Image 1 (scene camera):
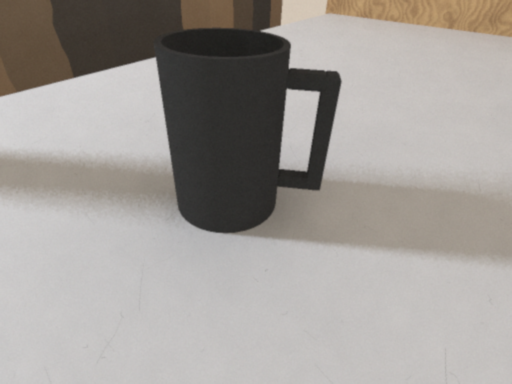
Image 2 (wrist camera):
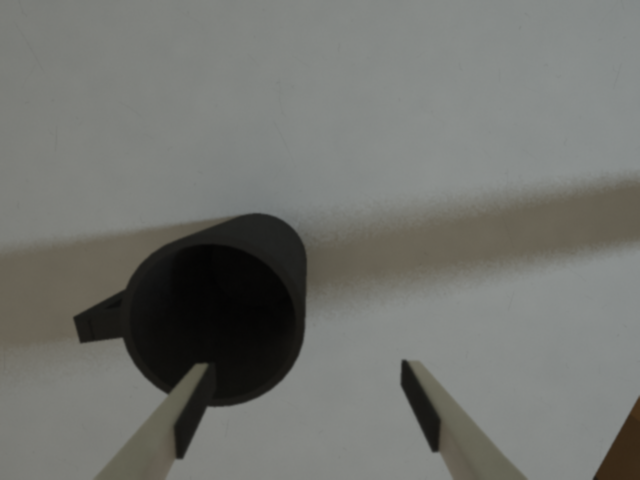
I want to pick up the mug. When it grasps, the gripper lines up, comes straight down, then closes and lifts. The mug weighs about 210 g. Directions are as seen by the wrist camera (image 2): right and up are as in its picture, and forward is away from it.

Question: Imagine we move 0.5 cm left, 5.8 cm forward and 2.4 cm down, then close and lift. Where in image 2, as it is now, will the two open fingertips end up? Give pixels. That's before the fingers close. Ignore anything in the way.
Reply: (245, 371) and (361, 369)

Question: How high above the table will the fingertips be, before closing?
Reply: 7.2 cm

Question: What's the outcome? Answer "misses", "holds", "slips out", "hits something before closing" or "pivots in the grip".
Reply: hits something before closing
